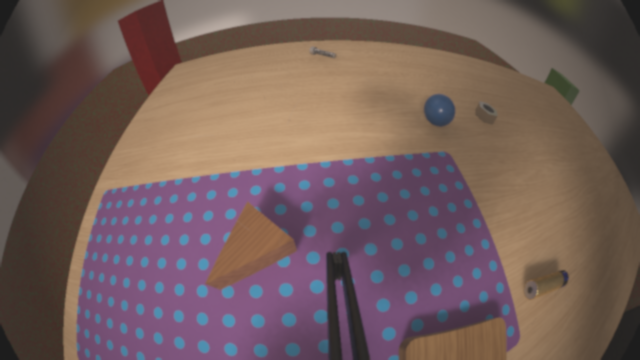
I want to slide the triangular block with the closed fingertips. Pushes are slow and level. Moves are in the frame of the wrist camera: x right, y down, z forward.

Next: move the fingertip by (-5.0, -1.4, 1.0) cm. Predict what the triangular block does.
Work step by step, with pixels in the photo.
The push goes from (336, 260) to (262, 234).
In the photo, it goes mostly left.
The center of mass is at (252, 246).
The push's line passes above the center of mass.
Pushing left, above the center of mass, turns it counterclockwise.
Answer: It slides, and turns counterclockwise by about 30° (seen from above).

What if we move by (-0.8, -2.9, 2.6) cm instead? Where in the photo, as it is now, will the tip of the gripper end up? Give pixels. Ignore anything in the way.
(323, 211)

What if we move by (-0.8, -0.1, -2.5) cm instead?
(324, 274)

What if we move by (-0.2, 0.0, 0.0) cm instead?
(332, 260)
